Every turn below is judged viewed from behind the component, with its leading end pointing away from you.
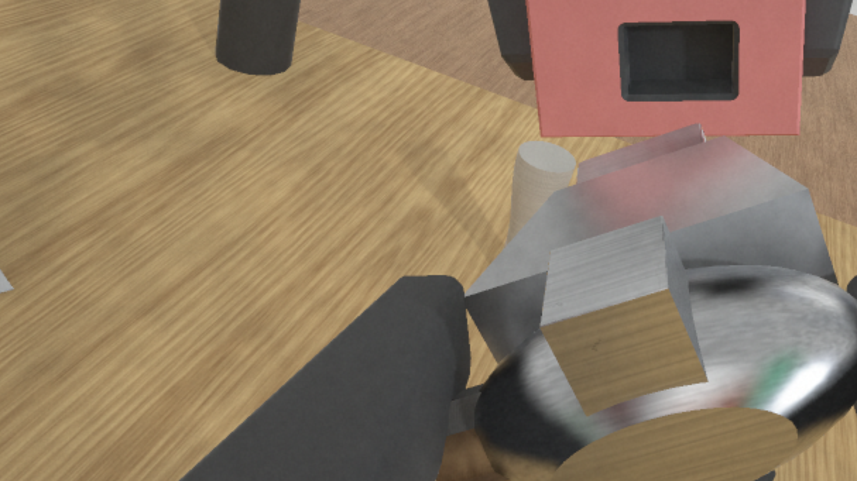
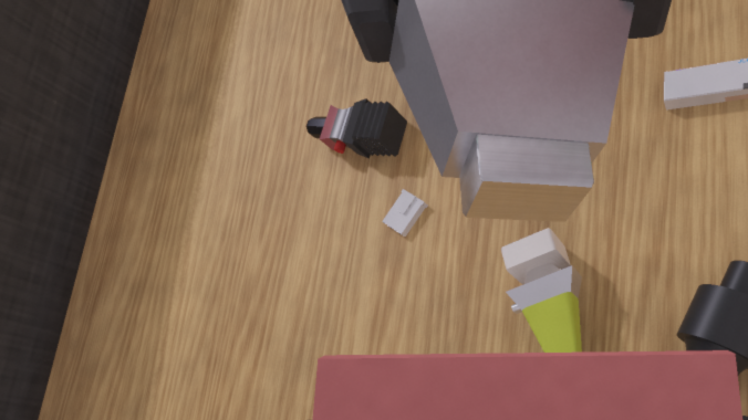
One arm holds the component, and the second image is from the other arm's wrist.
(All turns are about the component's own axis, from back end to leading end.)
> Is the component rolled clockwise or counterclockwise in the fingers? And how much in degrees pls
19.1° counterclockwise
